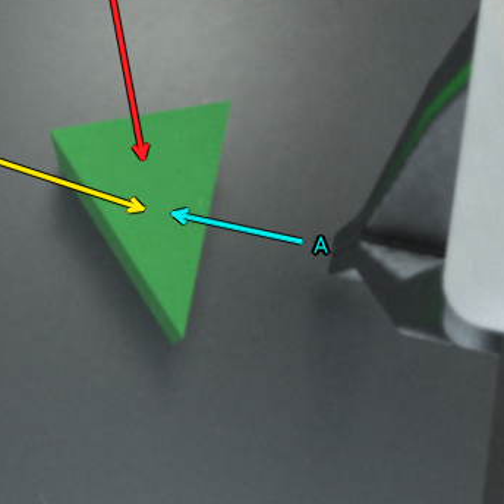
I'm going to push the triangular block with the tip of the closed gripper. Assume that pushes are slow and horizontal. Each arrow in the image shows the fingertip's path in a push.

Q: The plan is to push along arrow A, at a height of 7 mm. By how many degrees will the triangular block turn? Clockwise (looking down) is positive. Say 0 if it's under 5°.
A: 0
